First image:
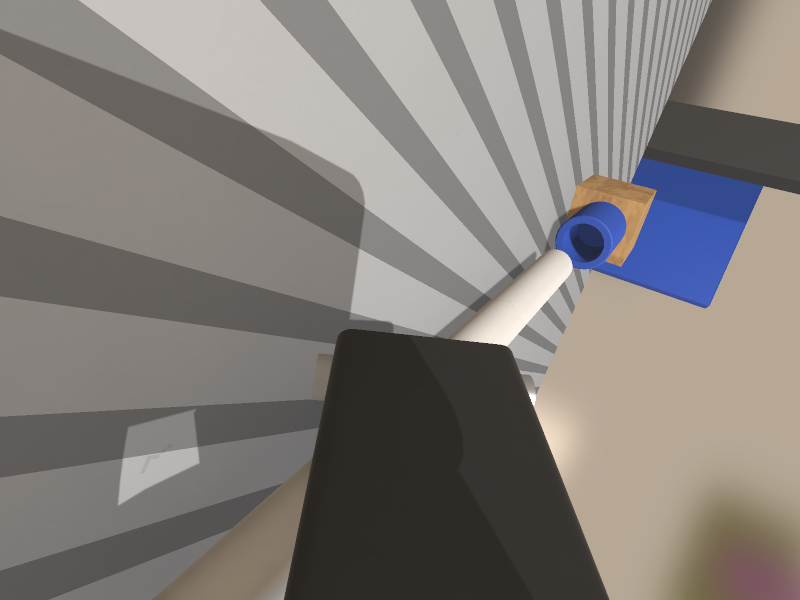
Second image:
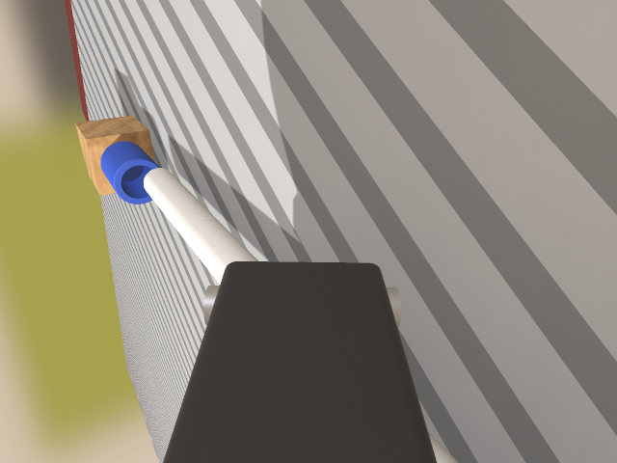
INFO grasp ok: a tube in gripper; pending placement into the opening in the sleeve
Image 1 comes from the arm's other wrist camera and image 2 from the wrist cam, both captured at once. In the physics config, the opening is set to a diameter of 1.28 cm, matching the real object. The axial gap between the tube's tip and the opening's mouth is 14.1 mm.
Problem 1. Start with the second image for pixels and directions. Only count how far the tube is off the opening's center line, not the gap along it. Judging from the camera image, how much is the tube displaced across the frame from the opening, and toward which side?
3 mm toward the right
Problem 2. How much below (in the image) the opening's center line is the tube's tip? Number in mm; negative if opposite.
-4
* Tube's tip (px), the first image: (555, 265)
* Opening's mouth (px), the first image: (582, 243)
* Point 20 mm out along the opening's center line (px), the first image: (564, 261)
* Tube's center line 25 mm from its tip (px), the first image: (526, 294)
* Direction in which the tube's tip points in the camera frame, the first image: [0.55, -0.36, 0.76]
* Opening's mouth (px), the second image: (139, 182)
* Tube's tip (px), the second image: (159, 182)
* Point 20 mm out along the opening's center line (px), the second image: (156, 203)
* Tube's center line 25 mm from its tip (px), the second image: (184, 211)
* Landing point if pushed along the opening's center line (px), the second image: (147, 169)
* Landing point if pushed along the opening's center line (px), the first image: (568, 252)
